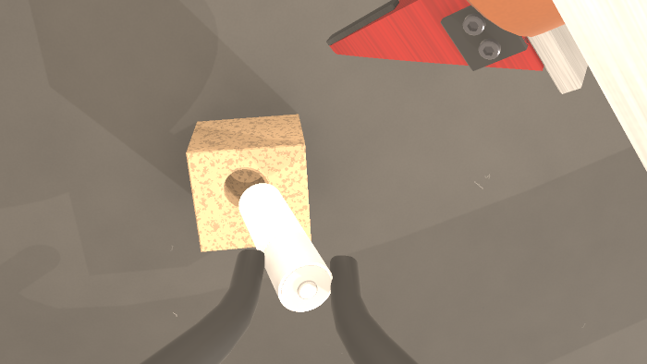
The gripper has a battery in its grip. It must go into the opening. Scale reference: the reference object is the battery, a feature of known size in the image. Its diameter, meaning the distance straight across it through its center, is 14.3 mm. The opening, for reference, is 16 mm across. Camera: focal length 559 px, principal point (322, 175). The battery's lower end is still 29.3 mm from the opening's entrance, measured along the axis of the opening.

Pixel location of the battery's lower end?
(260, 203)
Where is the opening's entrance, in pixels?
(244, 190)
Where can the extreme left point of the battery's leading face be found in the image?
(238, 204)
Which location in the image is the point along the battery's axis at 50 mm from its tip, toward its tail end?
(306, 288)
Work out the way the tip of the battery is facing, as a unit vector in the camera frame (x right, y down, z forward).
[-0.32, -0.38, 0.87]
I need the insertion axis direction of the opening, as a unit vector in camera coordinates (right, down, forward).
[-0.10, -0.38, 0.92]
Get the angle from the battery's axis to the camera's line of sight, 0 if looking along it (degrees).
28°
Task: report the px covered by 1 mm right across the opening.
2.7
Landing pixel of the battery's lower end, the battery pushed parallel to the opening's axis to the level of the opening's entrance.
(260, 169)
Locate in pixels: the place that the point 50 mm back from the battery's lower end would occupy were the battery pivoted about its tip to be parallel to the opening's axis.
(260, 291)
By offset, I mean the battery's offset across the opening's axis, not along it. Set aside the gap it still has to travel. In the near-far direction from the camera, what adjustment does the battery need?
Move it farther from the camera.
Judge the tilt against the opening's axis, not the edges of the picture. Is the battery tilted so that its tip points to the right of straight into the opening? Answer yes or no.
no
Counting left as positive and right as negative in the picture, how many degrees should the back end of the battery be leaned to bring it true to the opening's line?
13°
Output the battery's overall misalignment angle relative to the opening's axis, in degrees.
13°
